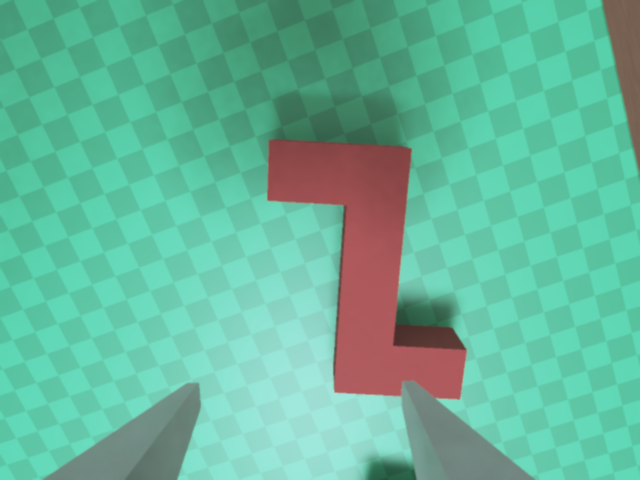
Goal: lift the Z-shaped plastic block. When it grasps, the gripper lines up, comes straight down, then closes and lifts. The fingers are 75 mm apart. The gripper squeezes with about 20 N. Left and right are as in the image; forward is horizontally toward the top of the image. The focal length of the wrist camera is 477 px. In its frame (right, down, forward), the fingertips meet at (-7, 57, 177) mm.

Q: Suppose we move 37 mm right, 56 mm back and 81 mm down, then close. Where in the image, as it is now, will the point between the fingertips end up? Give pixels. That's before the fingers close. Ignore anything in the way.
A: (373, 406)

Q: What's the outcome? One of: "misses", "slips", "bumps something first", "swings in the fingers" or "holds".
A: misses
